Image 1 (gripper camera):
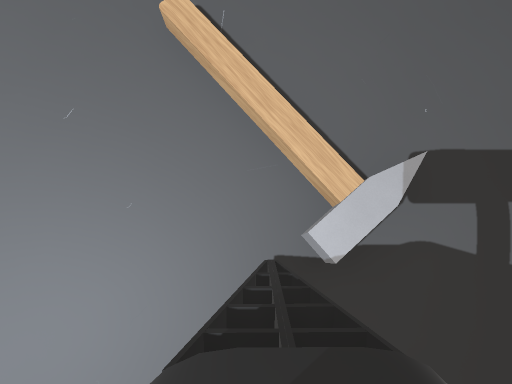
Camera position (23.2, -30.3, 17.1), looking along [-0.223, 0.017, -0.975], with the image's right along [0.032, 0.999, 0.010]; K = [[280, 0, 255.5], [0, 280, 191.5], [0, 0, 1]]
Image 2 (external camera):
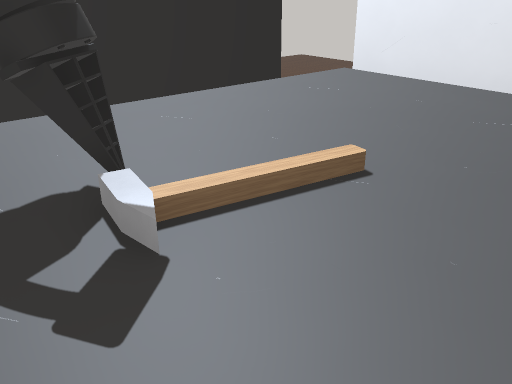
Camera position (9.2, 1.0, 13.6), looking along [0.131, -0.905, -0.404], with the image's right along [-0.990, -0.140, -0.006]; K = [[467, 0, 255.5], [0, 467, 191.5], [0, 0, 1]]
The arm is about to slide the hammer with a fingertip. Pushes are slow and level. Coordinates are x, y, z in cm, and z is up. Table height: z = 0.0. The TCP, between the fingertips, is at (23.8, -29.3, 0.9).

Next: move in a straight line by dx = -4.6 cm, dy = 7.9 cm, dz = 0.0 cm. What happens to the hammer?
It slides, and turns counterclockwise by about 45° (seen from above).
